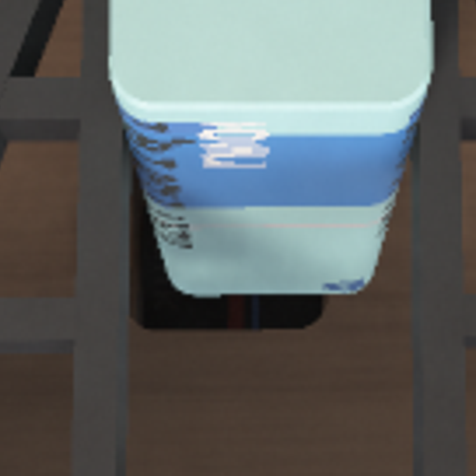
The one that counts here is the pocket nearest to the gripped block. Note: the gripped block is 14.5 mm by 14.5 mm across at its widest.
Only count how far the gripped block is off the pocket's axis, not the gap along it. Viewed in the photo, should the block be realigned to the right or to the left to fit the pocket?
Left
